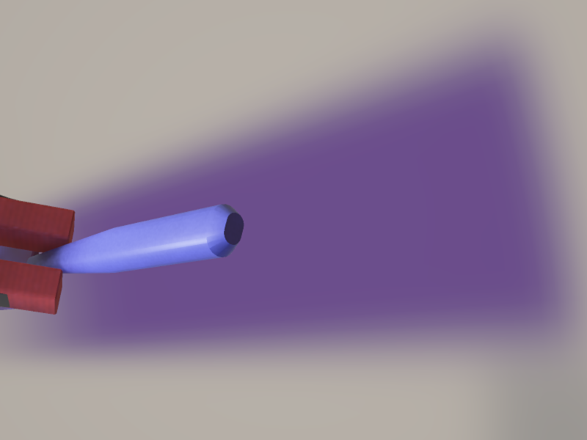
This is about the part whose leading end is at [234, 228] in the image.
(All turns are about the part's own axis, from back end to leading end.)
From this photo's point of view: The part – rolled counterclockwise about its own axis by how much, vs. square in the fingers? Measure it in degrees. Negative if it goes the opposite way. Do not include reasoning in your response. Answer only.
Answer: -4
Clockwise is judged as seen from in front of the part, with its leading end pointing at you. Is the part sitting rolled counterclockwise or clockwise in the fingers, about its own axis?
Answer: Clockwise
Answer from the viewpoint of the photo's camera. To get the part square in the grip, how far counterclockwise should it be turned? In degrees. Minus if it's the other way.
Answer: +4
